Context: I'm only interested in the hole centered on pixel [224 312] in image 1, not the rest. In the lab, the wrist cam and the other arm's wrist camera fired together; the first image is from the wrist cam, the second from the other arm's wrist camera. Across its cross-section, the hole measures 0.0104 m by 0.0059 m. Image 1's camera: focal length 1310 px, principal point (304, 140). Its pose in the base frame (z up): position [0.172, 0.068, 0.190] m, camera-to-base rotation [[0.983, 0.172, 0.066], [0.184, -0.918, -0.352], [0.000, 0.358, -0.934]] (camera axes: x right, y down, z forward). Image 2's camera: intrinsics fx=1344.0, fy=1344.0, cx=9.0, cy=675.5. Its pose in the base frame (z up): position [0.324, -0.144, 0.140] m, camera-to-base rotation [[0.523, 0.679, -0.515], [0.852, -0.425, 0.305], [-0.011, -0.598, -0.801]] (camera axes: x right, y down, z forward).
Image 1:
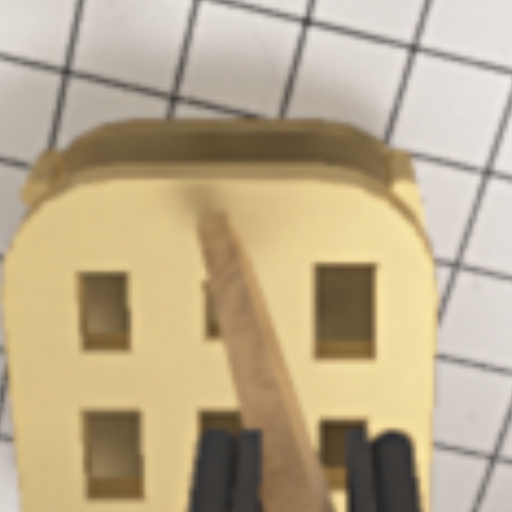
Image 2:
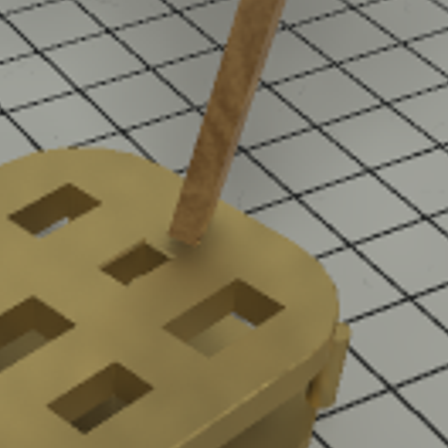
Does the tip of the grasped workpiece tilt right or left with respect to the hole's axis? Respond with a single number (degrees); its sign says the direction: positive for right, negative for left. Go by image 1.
-9
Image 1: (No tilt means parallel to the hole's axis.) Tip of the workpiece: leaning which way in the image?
Left
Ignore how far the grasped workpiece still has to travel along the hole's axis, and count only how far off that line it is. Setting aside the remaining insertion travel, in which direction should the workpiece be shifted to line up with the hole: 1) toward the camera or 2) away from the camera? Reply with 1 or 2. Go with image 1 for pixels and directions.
2
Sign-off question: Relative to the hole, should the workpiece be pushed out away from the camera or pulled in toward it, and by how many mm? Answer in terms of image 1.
Out away from the camera, 13 mm
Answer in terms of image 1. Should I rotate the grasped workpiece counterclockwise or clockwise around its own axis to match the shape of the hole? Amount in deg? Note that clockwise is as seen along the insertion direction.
Clockwise, 25°
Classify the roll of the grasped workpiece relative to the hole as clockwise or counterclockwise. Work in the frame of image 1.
Counterclockwise
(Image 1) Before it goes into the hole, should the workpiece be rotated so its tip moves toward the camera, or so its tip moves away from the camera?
It should be rotated so its tip moves toward the camera.
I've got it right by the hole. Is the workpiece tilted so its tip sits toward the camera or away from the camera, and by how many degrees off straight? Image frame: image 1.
Tip away from the camera, 5°
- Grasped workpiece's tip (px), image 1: (223, 243)
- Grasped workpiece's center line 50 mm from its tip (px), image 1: (268, 397)
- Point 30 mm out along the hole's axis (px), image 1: (212, 417)
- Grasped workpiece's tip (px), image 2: (191, 224)
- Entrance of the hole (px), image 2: (135, 261)
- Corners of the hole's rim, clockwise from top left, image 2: (99, 267), (145, 240), (171, 256), (126, 283)
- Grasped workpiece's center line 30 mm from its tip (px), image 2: (244, 58)
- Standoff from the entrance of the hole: 1 mm
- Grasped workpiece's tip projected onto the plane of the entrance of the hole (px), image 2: (190, 229)
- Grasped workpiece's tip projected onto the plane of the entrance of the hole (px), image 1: (223, 240)
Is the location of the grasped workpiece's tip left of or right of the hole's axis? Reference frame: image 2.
Right
